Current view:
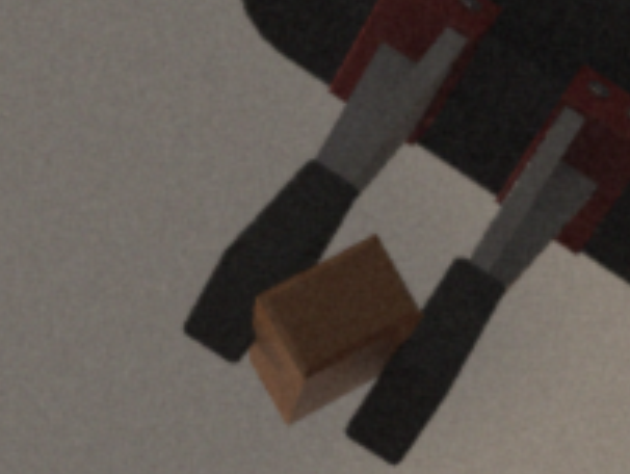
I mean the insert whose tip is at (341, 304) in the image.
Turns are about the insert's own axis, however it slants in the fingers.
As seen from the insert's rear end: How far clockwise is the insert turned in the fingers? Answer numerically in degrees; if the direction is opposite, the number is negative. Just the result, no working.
-28
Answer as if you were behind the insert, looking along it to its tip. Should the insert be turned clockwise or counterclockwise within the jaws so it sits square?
clockwise
